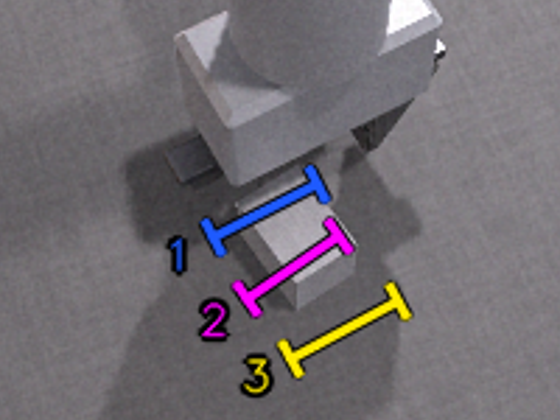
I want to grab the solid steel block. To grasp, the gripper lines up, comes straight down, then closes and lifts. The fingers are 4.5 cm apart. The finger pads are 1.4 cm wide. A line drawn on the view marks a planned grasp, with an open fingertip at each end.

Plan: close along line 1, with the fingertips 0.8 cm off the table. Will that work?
Yes.
